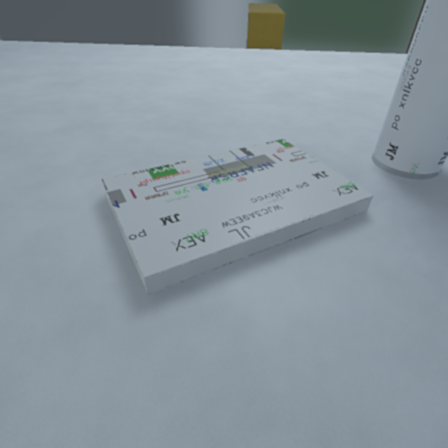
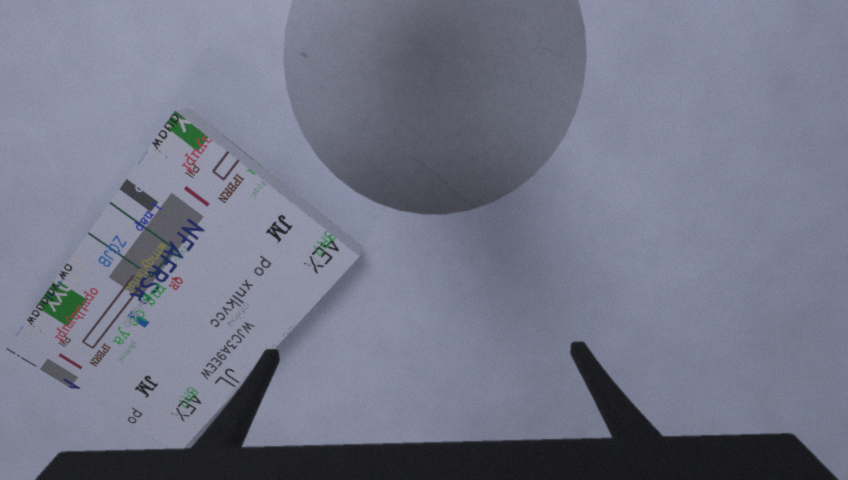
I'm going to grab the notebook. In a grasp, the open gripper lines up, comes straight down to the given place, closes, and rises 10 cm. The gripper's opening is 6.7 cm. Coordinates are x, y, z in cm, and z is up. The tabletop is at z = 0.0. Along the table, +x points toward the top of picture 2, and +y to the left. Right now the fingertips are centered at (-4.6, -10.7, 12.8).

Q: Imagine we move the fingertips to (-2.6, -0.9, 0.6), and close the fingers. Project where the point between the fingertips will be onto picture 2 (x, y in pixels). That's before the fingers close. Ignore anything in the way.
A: (198, 158)

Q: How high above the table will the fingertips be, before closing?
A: 0.6 cm

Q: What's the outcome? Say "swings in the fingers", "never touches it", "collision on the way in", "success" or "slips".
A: slips
